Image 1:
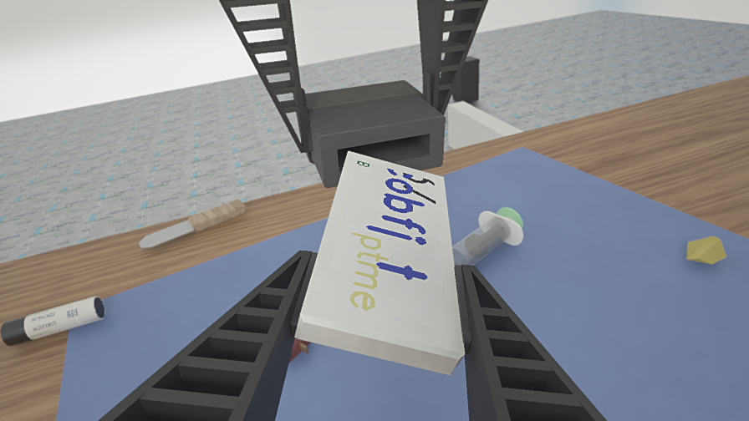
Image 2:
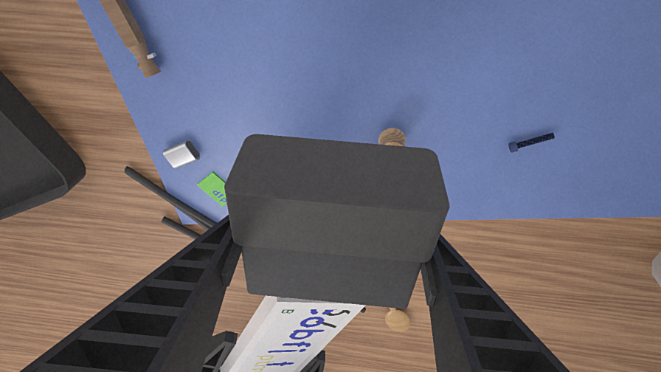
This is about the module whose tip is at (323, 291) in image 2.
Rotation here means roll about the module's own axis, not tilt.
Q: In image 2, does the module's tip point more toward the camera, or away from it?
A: Toward
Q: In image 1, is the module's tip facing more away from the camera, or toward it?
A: Away
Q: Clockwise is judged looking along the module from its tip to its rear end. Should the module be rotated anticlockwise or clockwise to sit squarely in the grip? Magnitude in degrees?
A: Clockwise, 12 deg
